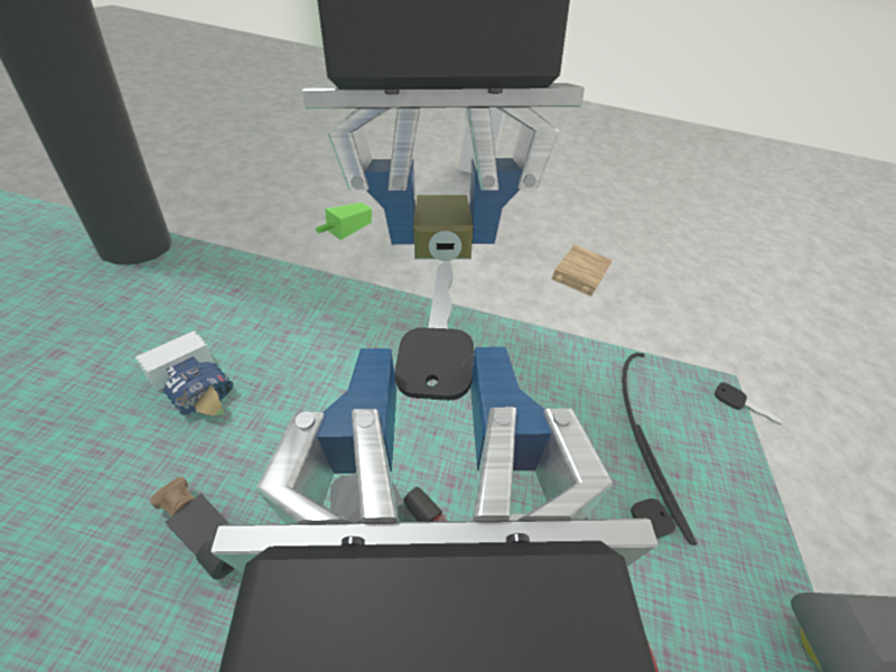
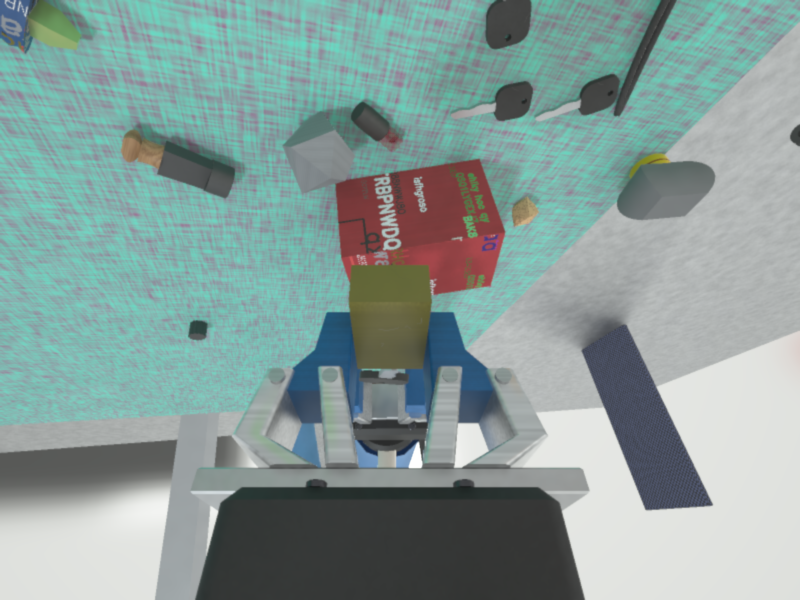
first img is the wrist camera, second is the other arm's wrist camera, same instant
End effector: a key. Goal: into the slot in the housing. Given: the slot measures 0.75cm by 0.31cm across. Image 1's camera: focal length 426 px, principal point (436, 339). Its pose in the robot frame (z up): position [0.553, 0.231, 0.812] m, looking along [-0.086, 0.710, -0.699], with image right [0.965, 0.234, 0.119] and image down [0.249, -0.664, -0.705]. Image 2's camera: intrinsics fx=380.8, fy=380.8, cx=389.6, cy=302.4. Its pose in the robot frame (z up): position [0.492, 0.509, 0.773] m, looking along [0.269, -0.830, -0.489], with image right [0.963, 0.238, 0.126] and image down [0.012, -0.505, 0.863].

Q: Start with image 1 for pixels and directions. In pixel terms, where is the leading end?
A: (447, 263)
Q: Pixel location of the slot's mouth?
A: (445, 246)
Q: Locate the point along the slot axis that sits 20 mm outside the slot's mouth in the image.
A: (446, 268)
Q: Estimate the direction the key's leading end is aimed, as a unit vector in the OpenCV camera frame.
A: [0.11, -0.84, 0.53]
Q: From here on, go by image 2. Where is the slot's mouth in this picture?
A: (392, 352)
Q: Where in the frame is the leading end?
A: (394, 367)
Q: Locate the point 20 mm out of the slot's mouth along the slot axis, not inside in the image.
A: (392, 377)
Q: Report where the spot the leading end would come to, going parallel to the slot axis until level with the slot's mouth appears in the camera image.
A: (394, 349)
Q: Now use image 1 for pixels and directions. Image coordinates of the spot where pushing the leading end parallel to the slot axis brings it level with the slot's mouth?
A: (447, 249)
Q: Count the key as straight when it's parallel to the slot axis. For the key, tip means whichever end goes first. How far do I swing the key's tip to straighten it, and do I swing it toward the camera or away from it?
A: 21°, away from the camera
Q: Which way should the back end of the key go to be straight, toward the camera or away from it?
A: Toward the camera, by 21°.
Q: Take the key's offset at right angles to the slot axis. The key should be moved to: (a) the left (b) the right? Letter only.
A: a
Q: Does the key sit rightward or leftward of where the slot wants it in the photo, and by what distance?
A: Rightward, 0.8 mm
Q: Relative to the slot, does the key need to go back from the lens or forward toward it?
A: Forward toward the lens, 1.1 mm.
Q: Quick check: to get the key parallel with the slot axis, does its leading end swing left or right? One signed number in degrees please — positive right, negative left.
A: -8
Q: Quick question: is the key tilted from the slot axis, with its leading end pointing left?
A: no
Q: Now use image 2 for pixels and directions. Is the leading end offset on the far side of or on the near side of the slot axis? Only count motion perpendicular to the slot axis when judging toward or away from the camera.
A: far side
